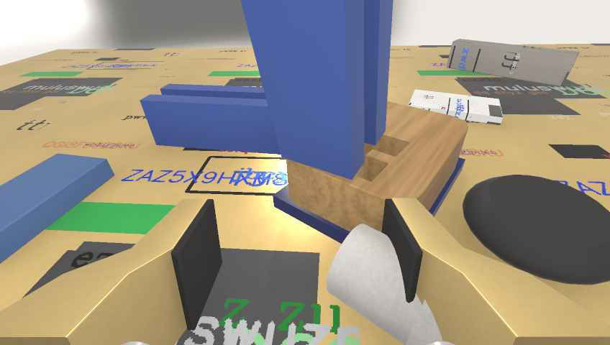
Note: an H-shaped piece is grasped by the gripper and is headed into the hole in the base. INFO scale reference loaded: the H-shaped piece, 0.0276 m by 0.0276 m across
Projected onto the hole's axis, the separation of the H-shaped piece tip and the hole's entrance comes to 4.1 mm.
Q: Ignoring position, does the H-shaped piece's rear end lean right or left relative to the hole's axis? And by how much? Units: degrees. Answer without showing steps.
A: 5.4 deg left

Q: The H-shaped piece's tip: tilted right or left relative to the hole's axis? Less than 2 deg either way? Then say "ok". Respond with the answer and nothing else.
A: right

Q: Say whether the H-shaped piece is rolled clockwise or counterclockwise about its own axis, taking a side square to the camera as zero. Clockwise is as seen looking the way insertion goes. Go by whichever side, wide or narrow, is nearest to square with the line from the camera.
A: clockwise

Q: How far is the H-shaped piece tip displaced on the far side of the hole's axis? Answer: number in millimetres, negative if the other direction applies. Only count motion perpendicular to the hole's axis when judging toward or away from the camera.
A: -5.4

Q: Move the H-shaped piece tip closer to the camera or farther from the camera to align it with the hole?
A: farther

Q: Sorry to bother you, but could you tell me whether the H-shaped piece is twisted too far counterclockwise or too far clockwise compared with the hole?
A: Counterclockwise

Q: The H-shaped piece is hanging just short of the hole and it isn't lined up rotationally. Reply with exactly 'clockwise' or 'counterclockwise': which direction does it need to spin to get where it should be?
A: clockwise

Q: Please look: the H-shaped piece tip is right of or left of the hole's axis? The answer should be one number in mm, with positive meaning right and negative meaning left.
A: -7.2

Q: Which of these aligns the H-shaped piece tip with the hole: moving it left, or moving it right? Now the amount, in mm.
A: 7.2 mm right

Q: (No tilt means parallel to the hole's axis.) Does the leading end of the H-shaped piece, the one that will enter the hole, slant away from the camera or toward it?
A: away

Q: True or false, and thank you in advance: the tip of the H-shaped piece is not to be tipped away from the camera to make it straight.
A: True
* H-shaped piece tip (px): (334, 143)
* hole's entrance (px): (353, 147)
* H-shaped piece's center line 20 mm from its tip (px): (329, 93)
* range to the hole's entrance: 11.1 cm
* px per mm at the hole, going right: 2.7
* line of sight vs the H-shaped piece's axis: 52.1 deg
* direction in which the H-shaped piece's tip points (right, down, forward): [0.14, 0.72, 0.67]
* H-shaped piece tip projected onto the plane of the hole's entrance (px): (333, 153)
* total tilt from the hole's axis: 10.3 deg
